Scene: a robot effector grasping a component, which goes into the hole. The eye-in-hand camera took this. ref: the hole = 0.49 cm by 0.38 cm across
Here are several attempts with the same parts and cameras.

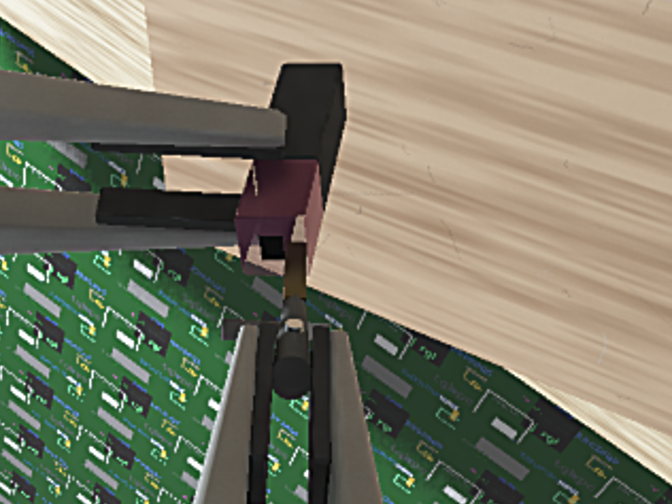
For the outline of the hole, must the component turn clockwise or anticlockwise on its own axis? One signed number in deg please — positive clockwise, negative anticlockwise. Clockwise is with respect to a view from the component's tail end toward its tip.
-8
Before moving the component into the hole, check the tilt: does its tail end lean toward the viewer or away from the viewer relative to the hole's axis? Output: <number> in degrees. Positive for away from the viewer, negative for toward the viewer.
-13
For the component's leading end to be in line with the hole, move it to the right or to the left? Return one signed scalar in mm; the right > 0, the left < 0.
-4
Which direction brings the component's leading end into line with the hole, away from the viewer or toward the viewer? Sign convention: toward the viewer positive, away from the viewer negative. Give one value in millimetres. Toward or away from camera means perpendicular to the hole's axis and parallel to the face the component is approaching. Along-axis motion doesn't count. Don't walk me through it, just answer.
-1
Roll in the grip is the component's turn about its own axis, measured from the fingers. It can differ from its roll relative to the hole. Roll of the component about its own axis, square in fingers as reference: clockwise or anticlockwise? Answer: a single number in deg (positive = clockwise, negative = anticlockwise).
0
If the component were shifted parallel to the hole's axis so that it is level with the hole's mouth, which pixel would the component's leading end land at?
(297, 247)
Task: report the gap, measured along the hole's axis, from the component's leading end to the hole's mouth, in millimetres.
1 mm

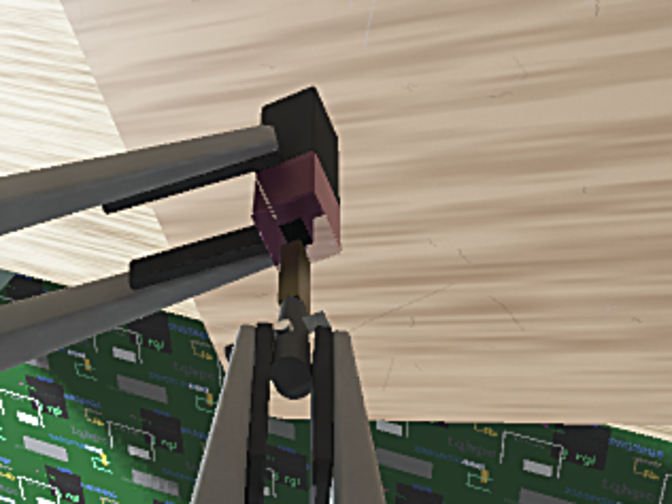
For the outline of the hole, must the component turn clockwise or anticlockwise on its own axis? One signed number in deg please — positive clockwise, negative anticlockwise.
0
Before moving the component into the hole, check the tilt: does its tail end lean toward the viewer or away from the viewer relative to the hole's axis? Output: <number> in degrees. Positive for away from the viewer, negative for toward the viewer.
0
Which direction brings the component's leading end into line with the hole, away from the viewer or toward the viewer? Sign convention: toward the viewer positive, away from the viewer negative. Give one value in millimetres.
0
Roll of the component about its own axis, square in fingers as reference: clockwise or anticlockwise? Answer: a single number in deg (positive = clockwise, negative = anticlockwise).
-27
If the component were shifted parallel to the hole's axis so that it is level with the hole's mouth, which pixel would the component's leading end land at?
(296, 234)
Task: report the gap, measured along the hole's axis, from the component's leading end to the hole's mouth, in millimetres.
6 mm

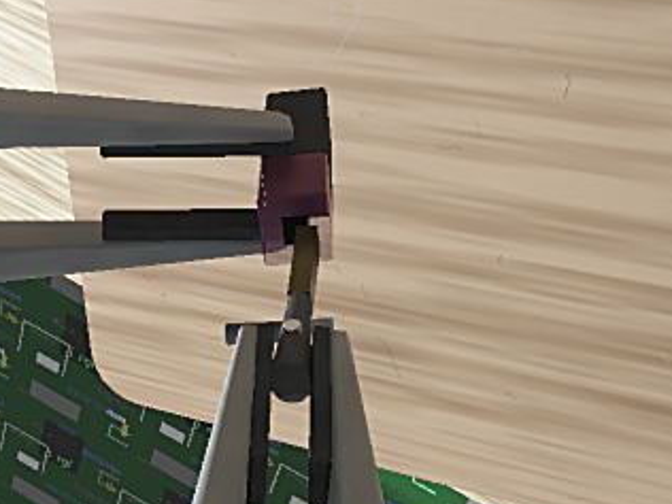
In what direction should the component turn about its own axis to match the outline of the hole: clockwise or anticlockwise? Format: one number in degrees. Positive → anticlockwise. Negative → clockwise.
0
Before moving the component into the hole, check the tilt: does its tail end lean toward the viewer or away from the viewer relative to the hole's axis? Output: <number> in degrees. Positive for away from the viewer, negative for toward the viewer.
7
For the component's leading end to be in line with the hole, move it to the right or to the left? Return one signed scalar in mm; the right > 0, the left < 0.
-2
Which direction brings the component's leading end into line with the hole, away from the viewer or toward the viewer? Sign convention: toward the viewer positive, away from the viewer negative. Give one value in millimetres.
0
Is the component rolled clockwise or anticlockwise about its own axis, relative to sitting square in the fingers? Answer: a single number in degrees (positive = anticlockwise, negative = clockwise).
10
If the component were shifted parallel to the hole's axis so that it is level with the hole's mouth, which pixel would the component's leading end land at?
(308, 229)
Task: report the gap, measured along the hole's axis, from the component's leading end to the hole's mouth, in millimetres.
3 mm

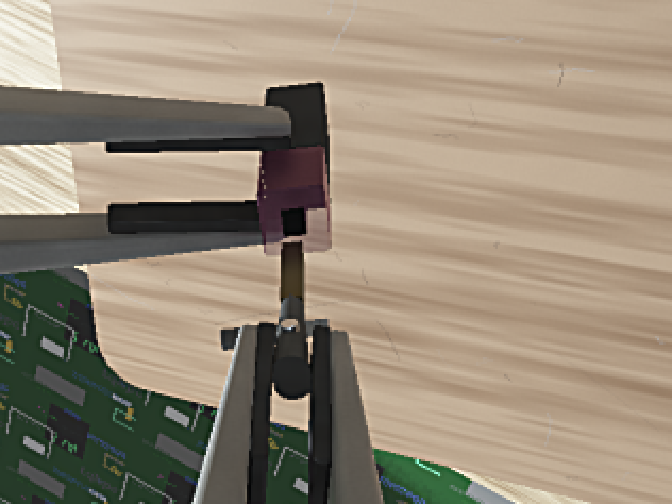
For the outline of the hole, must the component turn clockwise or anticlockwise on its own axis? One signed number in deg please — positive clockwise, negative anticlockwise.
0
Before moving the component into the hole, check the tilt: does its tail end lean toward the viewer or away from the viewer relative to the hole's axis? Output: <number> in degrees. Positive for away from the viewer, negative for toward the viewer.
0
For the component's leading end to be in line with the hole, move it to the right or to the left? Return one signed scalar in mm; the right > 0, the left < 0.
0
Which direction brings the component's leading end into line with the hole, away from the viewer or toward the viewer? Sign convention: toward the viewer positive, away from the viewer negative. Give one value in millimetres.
0
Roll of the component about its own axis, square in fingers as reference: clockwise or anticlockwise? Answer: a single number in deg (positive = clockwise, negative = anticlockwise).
-10
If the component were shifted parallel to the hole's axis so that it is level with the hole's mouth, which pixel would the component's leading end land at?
(294, 222)
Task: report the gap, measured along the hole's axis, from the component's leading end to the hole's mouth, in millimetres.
10 mm

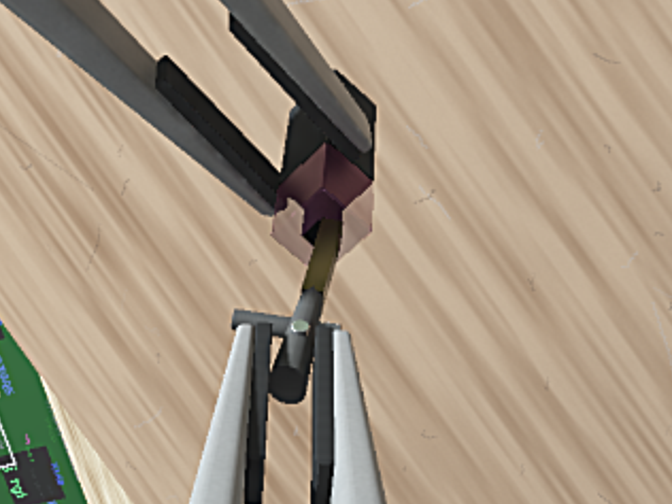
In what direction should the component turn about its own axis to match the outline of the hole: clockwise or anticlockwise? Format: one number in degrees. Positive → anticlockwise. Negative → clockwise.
-39
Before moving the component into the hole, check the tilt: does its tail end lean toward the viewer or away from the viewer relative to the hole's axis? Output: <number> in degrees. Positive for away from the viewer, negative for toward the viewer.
7
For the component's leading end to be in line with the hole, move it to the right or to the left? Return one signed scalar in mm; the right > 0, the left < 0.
-2
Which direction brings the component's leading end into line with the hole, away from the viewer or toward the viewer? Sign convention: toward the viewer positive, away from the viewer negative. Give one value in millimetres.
-2
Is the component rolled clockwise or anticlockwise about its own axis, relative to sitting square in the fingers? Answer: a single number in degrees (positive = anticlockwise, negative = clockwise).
1
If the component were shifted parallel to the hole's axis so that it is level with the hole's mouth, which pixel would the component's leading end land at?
(332, 223)
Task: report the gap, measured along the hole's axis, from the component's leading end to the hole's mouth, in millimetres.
2 mm
